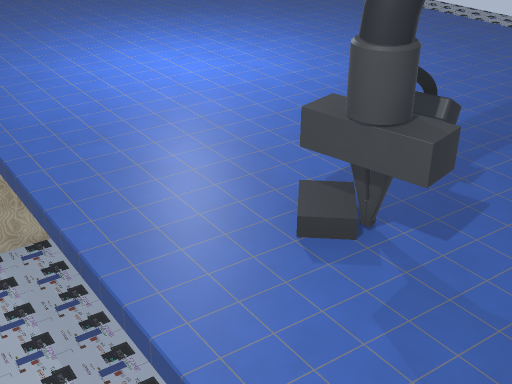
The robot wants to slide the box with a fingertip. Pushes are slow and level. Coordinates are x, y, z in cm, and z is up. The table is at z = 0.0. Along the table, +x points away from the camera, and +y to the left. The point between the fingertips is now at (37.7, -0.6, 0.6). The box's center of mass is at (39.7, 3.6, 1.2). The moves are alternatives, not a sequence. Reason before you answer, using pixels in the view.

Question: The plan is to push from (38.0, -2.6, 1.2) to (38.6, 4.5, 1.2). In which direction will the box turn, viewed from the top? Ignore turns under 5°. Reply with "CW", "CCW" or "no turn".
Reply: Center of mass: (326, 208)
Path: (387, 217) to (318, 213)
Looking along the push, its line passes 1.2 cm left of the center of mass.
Pushing on the left turns it clockwise.
Answer: CW

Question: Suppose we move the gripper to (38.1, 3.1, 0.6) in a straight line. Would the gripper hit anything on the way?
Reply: Path of the gripper's tip: (367, 223) to (331, 221)
Height above the table: 0.6 cm to 0.6 cm
After 0.1 cm, a finger hits the box at (356, 206).
Answer: Yes

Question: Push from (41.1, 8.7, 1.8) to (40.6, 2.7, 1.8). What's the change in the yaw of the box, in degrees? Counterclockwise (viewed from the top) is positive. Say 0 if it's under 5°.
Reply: Center of mass: (326, 208)
Path: (277, 196) to (334, 199)
Looking along the push, its line passes 1.0 cm left of the center of mass.
Pushing on the left turns it clockwise.
Answer: -34

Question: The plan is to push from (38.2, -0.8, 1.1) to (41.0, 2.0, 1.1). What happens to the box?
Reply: Center of mass: (326, 208)
Path: (369, 216) to (339, 203)
Looking along the push, its line passes 2.1 cm right of the center of mass.
Pushing on the right turns it counterclockwise.
Answer: It slides, and turns counterclockwise by about 25° (seen from above).

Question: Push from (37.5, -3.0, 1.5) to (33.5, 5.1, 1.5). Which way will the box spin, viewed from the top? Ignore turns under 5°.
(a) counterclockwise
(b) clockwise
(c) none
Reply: Center of mass: (326, 208)
Path: (391, 216) to (317, 236)
Looking along the push, its line passes 4.9 cm left of the center of mass.
Pushing on the left turns it clockwise.
Answer: b
